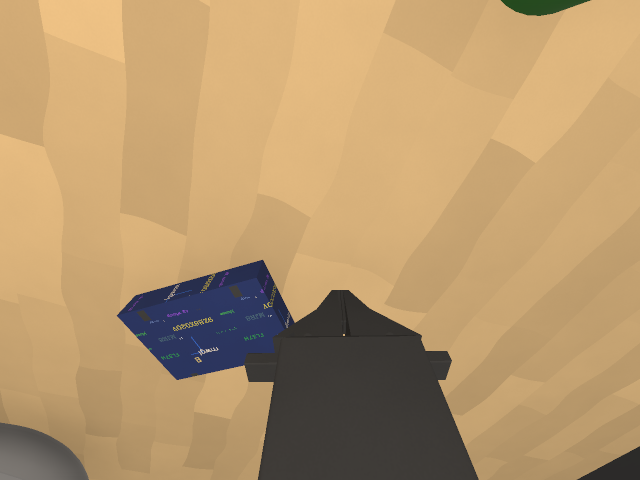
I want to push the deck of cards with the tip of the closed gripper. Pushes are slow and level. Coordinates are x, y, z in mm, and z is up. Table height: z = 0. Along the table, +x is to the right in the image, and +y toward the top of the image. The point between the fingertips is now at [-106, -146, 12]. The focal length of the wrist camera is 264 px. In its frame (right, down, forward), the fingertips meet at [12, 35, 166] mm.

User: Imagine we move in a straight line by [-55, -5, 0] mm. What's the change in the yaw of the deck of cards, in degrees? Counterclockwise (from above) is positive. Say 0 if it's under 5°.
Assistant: 7

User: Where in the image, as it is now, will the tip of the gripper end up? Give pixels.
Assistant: [253, 302]

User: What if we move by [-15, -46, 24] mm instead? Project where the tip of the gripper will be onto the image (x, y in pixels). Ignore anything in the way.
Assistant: [315, 376]

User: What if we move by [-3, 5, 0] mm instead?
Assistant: [335, 290]

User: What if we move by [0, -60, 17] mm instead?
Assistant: [338, 380]

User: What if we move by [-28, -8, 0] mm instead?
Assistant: [296, 305]
